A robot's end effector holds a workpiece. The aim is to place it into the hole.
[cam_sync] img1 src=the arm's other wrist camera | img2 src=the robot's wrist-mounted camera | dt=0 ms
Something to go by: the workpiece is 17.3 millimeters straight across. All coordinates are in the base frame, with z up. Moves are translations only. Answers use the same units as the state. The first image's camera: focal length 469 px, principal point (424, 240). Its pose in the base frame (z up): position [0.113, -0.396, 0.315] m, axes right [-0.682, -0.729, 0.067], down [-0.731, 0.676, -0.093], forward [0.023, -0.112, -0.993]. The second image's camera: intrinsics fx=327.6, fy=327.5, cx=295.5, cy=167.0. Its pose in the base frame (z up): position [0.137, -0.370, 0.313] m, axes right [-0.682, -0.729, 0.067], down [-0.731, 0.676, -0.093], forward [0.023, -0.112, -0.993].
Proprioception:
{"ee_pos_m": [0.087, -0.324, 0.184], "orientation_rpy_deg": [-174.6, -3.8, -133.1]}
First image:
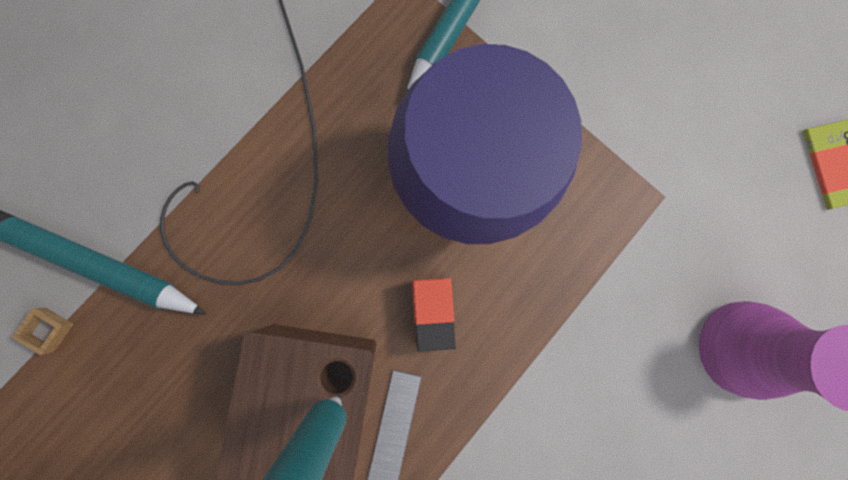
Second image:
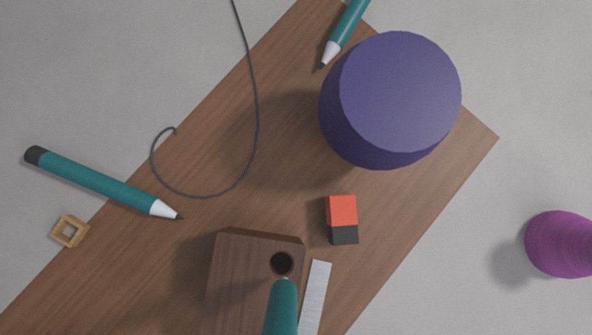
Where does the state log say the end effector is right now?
[0.087, -0.324, 0.184]
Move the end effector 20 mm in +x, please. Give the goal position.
[0.107, -0.324, 0.184]
